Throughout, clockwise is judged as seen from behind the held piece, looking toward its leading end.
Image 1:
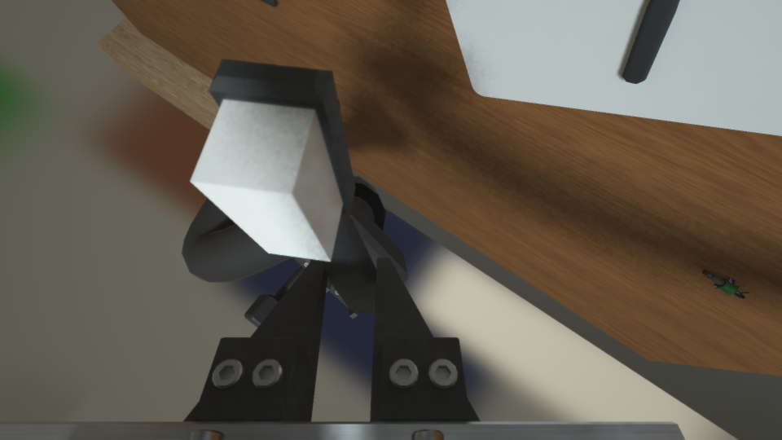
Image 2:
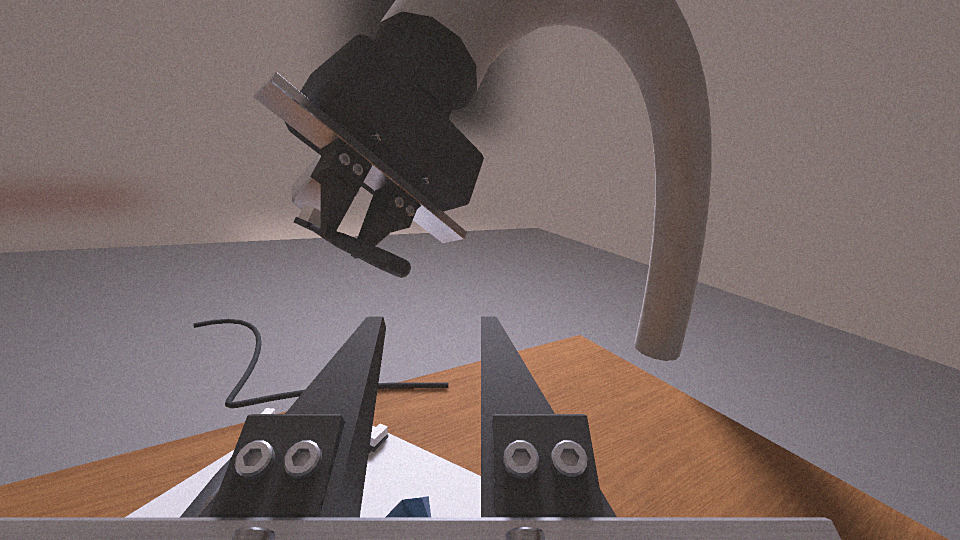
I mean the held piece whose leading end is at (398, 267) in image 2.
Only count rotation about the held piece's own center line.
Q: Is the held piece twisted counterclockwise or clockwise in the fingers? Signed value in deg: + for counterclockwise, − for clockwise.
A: -8.0

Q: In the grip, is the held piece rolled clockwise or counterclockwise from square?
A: clockwise

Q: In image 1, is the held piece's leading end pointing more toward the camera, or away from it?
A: away
